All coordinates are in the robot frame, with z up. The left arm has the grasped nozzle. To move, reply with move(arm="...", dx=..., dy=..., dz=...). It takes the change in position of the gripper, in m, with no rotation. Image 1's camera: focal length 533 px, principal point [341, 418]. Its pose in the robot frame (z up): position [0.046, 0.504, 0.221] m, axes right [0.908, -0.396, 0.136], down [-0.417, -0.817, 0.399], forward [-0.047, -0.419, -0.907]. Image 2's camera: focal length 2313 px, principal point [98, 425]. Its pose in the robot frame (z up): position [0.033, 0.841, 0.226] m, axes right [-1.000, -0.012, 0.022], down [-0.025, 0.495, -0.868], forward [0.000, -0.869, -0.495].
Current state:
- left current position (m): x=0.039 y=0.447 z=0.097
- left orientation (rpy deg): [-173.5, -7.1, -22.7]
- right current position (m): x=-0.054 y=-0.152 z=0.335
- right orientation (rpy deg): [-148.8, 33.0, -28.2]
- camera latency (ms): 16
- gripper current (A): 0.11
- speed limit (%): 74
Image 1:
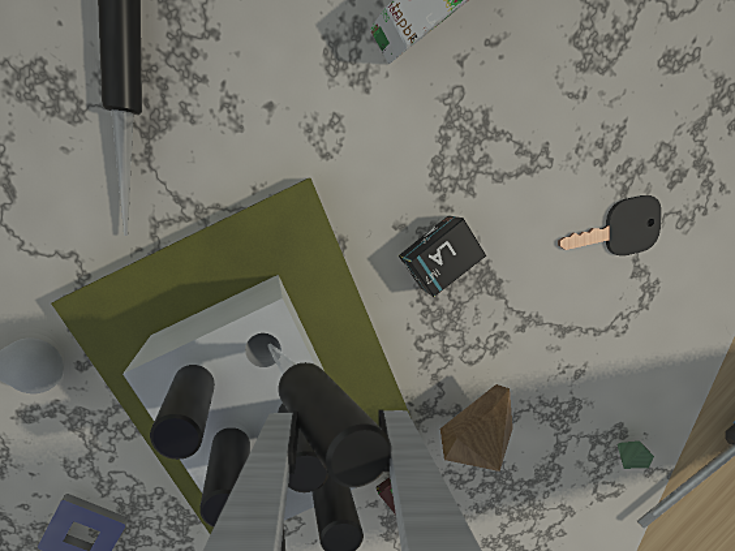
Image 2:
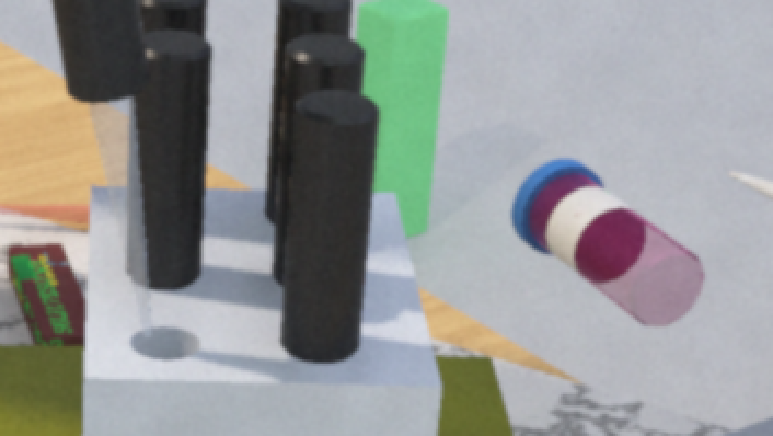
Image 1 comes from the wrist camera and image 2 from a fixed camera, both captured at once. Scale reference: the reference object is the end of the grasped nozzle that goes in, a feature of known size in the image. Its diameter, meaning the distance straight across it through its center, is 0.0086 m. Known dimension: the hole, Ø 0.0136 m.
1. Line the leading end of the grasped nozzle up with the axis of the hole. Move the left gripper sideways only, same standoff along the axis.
move(arm="left", dx=-0.003, dy=-0.001, dz=0.000)
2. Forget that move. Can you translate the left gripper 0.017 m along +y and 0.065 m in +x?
move(arm="left", dx=0.065, dy=0.017, dz=0.000)
